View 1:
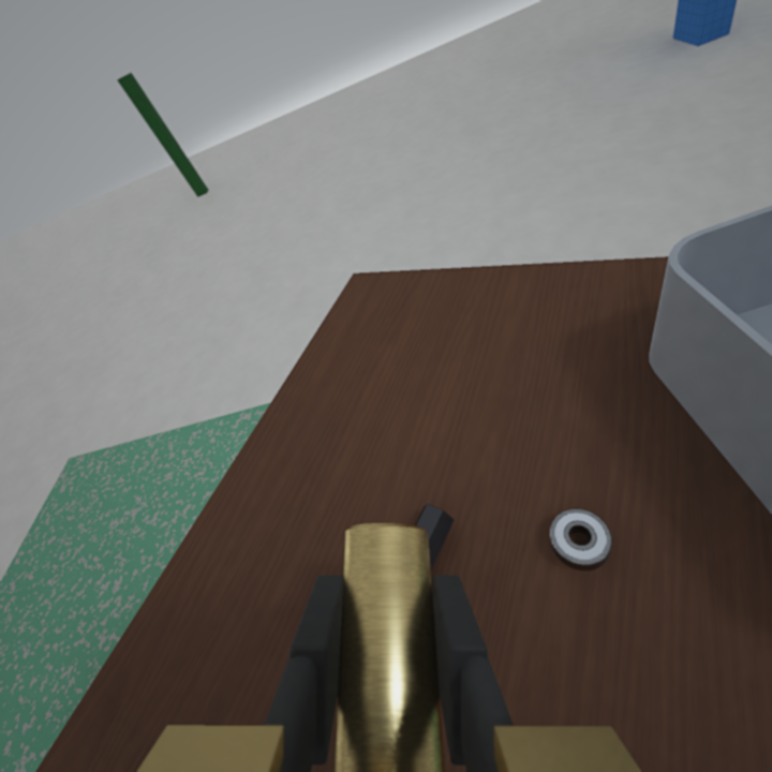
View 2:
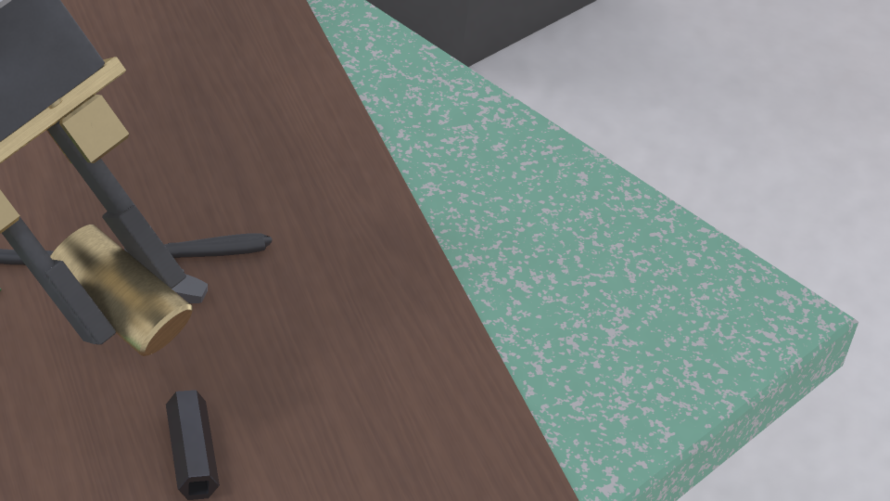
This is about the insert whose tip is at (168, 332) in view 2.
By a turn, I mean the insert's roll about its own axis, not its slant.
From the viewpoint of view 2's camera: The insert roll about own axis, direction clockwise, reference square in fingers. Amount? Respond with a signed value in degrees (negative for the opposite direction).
-6

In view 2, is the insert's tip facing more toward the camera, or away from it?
toward

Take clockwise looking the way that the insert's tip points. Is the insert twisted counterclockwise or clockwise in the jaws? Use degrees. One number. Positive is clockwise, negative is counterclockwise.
6
